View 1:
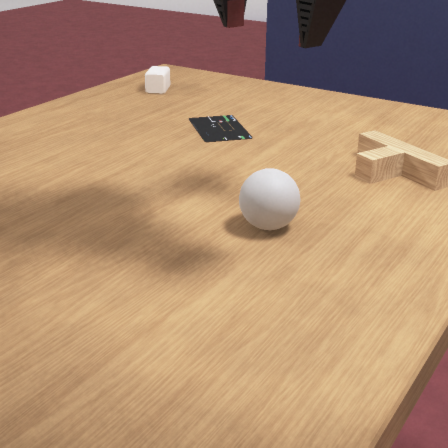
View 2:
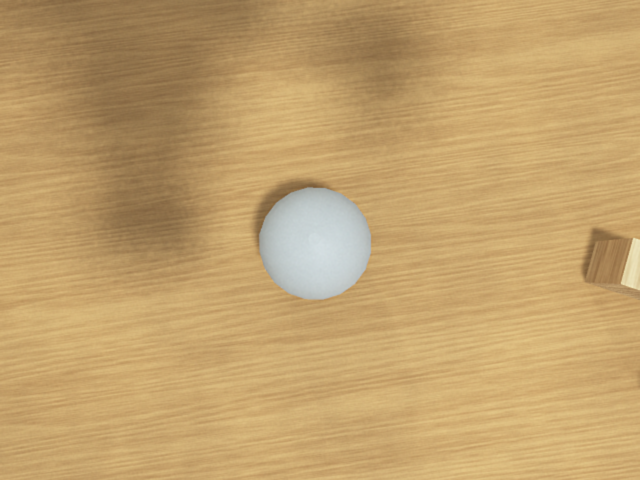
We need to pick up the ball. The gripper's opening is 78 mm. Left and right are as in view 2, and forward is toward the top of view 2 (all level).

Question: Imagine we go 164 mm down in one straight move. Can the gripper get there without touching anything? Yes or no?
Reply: No
